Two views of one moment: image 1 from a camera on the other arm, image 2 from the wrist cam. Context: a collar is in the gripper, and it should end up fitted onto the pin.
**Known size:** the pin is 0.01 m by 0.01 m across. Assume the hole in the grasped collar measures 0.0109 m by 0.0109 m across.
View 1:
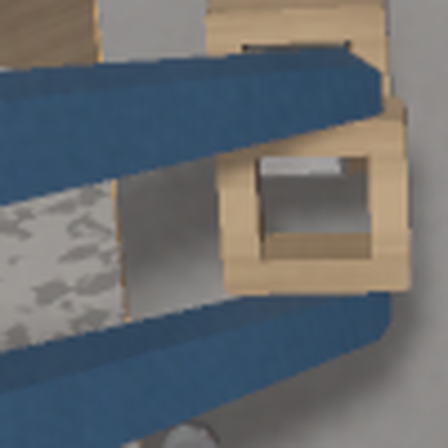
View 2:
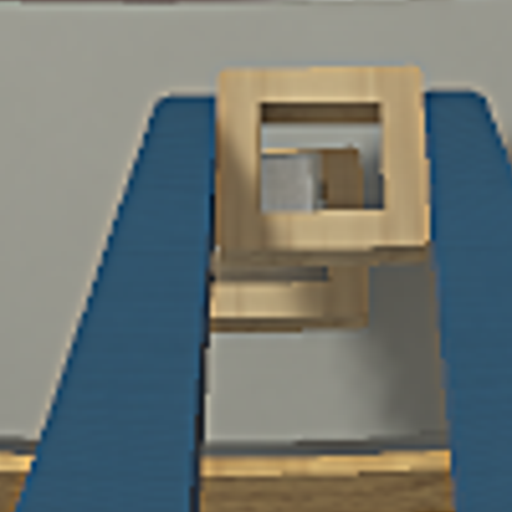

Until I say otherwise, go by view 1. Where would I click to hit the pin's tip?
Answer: (294, 134)
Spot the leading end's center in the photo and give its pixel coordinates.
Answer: (316, 182)
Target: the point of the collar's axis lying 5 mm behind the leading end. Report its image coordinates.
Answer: (314, 203)
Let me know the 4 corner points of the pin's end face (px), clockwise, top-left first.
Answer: (248, 96), (334, 93), (339, 172), (254, 175)
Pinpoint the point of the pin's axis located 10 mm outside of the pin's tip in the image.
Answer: (288, 175)
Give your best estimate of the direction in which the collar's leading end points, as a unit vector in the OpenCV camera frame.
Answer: [-0.01, -0.39, 0.92]
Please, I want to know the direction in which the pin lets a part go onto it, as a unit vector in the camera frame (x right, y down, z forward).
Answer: [-0.02, -0.38, 0.92]
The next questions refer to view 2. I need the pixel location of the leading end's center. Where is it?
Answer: (321, 178)
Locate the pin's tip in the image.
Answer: (264, 198)
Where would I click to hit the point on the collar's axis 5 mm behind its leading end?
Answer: (321, 160)
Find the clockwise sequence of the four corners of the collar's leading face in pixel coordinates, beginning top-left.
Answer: (221, 92), (418, 88), (427, 264), (218, 267)
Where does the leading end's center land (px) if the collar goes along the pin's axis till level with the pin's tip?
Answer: (321, 178)
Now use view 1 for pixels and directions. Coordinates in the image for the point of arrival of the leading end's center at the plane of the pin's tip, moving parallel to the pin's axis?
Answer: (316, 182)
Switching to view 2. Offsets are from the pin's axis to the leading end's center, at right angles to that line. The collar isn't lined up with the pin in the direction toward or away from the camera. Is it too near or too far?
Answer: Too far
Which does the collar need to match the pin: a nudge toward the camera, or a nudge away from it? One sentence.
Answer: It needs a nudge toward the camera.
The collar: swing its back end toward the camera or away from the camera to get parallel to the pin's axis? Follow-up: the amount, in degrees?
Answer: 0.0°
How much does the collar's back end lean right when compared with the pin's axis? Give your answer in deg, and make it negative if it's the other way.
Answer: 0.2
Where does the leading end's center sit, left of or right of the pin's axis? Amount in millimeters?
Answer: Right, 5 mm
